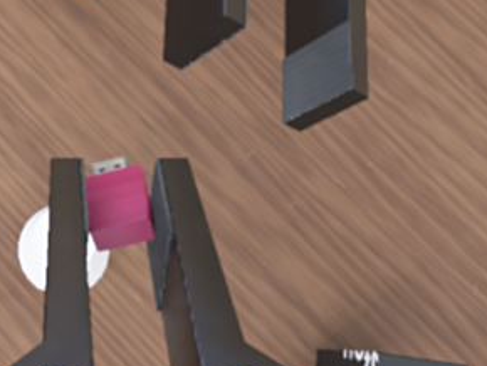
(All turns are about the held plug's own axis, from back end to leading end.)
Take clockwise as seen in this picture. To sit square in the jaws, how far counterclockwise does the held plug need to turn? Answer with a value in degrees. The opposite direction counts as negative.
-16
